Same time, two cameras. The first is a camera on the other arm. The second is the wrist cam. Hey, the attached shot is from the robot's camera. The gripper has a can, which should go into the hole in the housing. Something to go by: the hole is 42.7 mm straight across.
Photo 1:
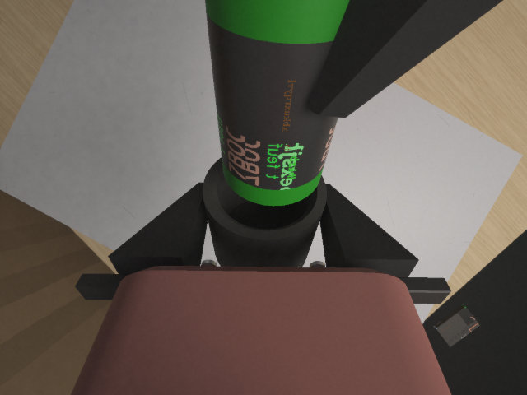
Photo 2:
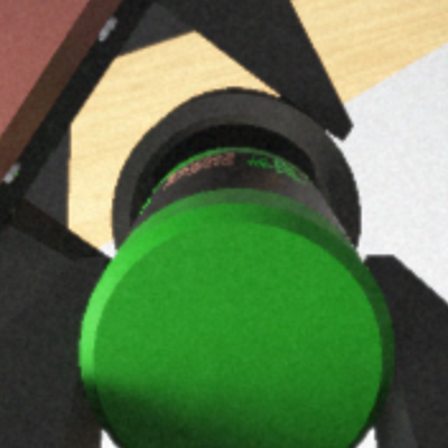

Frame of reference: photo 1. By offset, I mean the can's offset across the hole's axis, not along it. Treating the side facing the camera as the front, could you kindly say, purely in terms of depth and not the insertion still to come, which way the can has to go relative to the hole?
Toward the front
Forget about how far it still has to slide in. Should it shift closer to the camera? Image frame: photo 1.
Yes
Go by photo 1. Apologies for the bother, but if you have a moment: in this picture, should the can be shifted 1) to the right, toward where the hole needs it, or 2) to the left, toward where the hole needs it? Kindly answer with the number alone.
2
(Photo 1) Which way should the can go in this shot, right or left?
It should go left.
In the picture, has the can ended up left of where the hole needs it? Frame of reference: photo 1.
No
